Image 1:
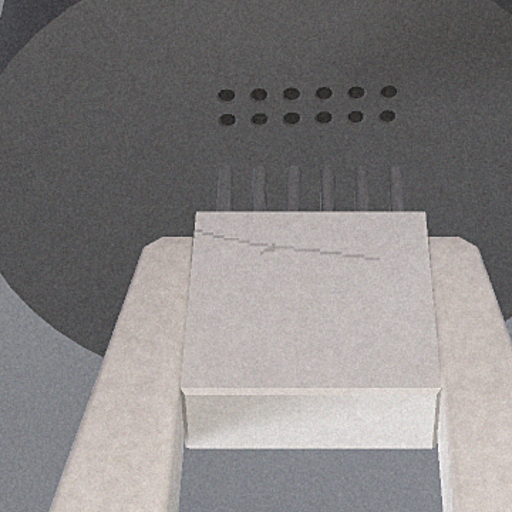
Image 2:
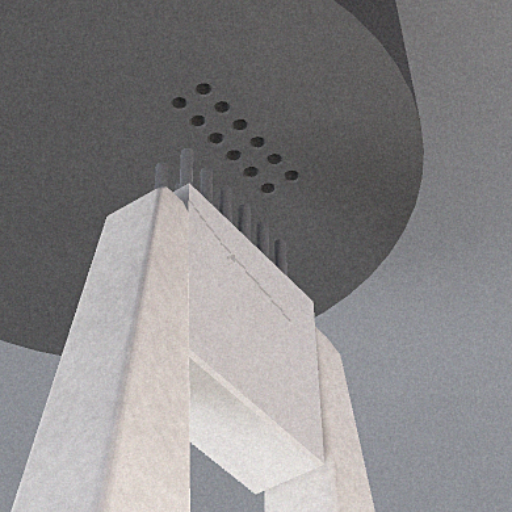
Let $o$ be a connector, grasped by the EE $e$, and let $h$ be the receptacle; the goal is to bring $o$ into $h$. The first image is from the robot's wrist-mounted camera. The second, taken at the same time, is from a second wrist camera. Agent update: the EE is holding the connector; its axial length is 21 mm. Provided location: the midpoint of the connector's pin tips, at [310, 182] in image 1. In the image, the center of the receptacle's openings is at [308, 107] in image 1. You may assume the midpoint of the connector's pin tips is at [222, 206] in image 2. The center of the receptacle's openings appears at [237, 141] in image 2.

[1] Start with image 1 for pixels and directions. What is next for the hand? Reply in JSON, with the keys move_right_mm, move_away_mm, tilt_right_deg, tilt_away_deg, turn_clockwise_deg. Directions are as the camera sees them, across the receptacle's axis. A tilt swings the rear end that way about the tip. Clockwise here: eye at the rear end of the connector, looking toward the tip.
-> {"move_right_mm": 0.1, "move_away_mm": -1.7, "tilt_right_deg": 2, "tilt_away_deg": 0, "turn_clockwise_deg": 0}
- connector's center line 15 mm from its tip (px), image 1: [310, 340]
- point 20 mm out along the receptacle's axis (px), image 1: [318, 305]
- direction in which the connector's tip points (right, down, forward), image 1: [0.00, -0.60, 0.80]
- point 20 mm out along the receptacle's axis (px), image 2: [244, 329]
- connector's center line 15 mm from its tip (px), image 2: [221, 352]
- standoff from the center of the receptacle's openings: 0.0066 m
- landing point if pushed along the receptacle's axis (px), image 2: [221, 149]
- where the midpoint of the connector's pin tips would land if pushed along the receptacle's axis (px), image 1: [307, 122]
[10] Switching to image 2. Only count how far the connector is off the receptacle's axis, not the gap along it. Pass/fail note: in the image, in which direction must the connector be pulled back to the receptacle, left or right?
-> Right
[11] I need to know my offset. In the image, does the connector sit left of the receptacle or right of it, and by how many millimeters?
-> Left of it, 1.4 mm
